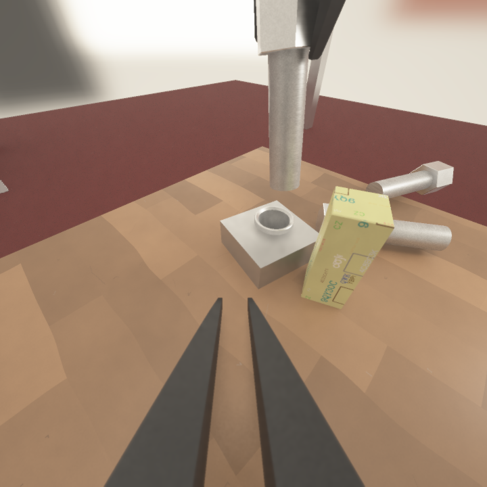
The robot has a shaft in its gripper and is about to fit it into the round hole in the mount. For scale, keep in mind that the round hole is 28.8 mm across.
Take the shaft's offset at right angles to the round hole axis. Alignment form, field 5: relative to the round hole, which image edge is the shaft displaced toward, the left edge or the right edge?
Right edge
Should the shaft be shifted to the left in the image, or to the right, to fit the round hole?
It should be shifted to the left.
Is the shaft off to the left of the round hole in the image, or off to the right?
It's off to the right.
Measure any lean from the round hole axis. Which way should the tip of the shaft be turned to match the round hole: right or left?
Left
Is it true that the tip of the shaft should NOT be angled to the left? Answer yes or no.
no
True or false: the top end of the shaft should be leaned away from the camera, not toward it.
False
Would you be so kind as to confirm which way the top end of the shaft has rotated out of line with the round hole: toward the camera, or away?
Away
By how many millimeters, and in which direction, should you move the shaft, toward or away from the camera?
3.2 mm toward the camera
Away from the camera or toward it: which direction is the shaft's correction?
Toward the camera.
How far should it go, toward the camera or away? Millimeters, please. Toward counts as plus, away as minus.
+3.2 mm
